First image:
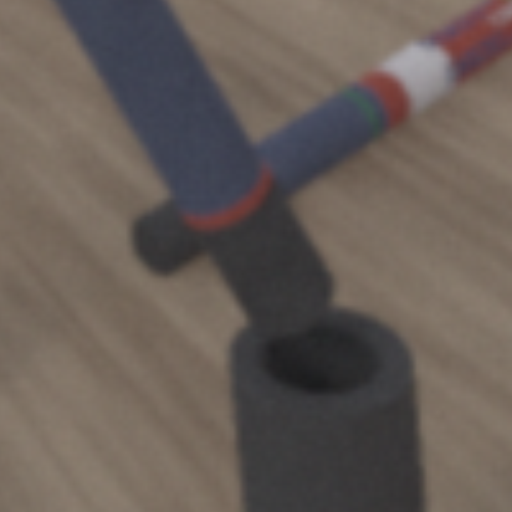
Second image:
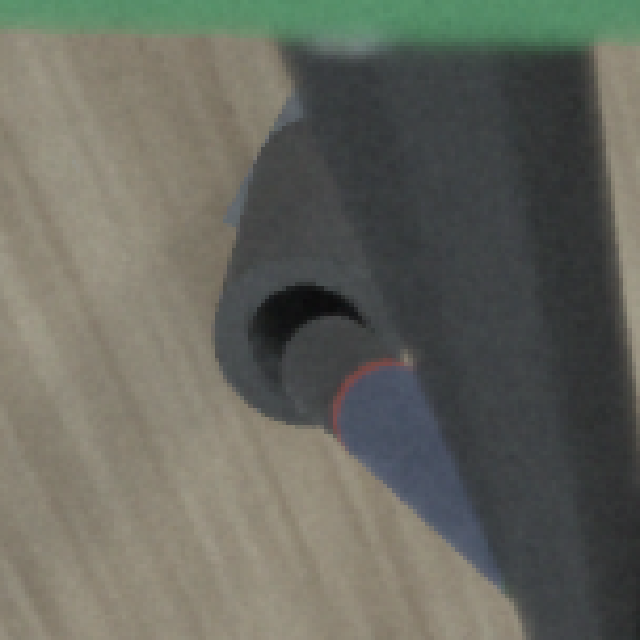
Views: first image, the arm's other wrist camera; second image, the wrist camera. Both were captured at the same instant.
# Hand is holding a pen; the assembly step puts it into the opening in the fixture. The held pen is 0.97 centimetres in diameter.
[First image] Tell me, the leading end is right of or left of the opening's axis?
left
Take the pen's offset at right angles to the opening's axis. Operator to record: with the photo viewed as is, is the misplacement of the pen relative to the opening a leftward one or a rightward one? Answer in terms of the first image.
Leftward
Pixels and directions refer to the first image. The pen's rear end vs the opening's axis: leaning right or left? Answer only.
left
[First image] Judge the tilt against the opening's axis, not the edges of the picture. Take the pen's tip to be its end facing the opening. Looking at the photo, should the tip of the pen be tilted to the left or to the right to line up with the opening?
To the left.
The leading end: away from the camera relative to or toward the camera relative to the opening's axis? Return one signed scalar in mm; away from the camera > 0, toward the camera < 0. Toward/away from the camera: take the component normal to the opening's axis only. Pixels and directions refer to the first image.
-0.5
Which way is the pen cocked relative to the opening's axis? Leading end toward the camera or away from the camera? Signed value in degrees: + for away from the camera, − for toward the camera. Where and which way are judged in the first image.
6
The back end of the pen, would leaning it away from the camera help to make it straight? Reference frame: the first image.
Yes
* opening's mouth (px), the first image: (319, 354)
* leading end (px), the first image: (296, 307)
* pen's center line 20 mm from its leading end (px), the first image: (197, 144)
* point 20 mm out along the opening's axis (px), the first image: (301, 163)
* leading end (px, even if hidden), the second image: (325, 362)
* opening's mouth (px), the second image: (308, 343)
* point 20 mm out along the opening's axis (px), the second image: (295, 424)
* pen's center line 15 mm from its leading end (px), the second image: (386, 414)
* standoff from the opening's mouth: 5.2 mm
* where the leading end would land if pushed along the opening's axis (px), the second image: (328, 342)
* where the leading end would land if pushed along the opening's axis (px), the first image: (300, 356)
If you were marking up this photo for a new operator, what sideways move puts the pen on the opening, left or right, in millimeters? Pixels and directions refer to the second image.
Left, 1.8 mm
